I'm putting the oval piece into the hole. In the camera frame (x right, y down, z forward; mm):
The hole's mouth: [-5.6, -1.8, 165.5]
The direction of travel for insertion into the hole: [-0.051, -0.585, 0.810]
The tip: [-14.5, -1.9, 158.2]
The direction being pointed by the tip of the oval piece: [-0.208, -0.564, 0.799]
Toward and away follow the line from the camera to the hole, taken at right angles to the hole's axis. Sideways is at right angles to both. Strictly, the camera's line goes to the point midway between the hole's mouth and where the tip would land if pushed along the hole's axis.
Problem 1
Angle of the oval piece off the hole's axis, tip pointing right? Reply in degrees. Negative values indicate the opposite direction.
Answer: -9

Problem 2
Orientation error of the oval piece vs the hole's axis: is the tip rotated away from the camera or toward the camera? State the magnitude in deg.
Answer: Away, 1°

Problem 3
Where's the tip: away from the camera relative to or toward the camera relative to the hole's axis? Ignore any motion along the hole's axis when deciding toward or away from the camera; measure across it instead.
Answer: Toward

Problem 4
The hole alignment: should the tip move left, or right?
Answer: Right
